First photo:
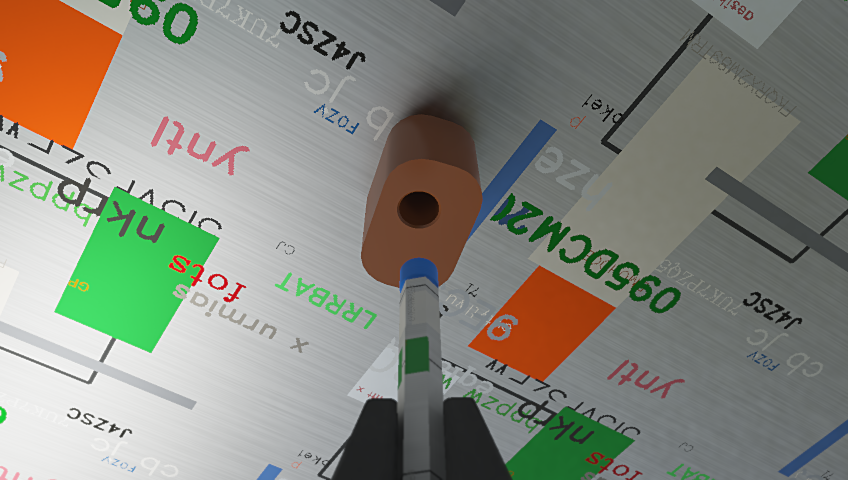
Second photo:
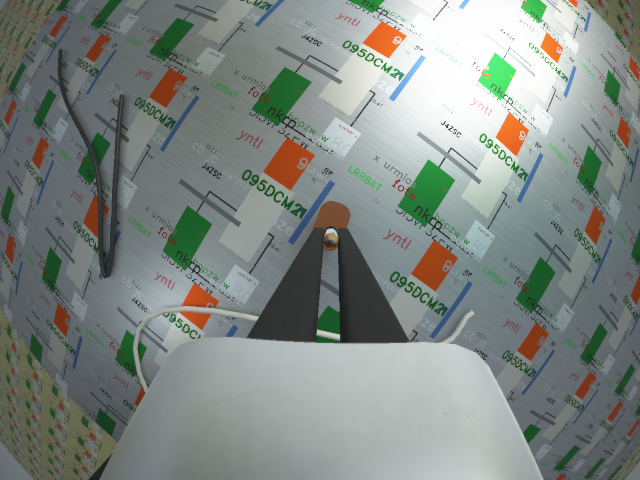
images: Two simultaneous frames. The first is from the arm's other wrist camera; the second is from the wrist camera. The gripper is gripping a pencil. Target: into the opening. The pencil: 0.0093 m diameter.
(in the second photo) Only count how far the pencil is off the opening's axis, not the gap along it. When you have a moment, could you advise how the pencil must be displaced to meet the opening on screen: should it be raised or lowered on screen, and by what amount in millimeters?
Lowered, 0.7 mm

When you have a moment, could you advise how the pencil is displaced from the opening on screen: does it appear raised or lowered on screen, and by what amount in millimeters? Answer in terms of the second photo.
Raised, 0.7 mm

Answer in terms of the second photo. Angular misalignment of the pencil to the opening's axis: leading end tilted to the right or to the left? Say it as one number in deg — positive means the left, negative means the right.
0

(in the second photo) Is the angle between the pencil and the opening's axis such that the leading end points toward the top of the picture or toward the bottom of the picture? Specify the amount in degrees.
0 degrees
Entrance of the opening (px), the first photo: (419, 209)
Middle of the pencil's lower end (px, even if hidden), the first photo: (418, 270)
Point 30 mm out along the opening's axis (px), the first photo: (419, 273)
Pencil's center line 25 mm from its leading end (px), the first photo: (419, 337)
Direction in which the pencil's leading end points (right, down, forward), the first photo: [-0.01, -0.55, 0.84]
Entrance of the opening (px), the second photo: (330, 233)
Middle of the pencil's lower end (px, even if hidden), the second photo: (330, 233)
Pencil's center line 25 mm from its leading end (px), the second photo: (330, 235)
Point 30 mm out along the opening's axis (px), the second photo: (330, 234)
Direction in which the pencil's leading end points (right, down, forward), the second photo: [0.01, -0.07, 1.00]
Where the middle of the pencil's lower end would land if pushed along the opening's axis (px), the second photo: (330, 232)
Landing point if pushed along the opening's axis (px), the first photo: (418, 212)
